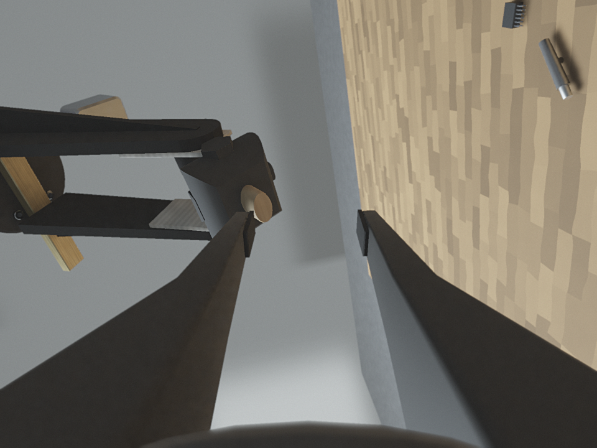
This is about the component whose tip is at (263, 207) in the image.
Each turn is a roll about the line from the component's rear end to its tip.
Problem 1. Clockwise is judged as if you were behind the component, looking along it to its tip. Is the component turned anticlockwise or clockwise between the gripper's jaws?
clockwise
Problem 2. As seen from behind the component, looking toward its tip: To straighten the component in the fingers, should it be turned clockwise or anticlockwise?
anticlockwise
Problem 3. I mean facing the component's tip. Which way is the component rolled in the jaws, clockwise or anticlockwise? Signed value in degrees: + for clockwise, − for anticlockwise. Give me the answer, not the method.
-6
